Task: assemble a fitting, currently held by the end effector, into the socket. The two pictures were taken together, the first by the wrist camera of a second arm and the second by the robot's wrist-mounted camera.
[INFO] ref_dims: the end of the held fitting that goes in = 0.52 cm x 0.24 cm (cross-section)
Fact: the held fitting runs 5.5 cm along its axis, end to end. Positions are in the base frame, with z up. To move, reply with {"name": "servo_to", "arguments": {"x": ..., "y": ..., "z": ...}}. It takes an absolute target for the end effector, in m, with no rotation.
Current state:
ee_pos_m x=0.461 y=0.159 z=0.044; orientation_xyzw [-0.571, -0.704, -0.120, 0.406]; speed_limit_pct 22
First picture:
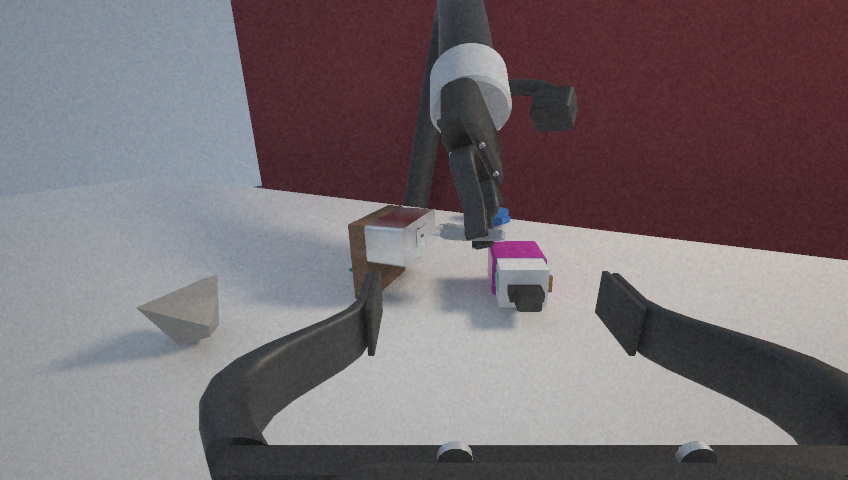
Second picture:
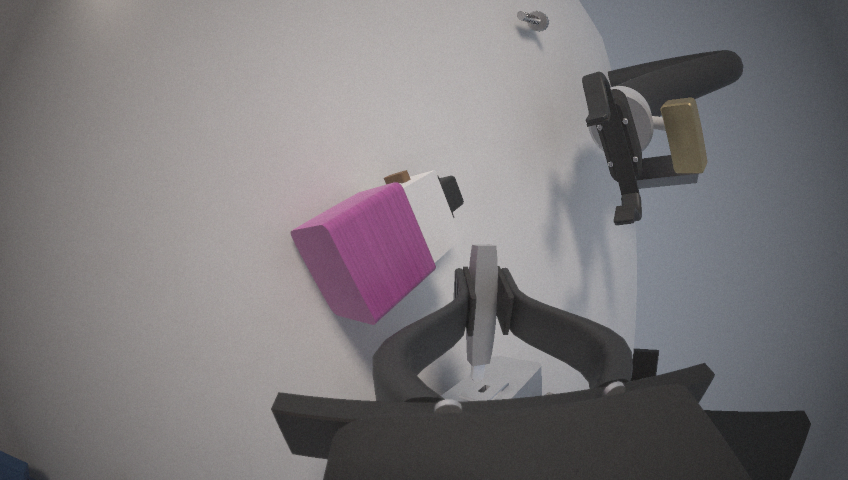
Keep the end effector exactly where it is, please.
{"name": "servo_to", "arguments": {"x": 0.461, "y": 0.159, "z": 0.044}}
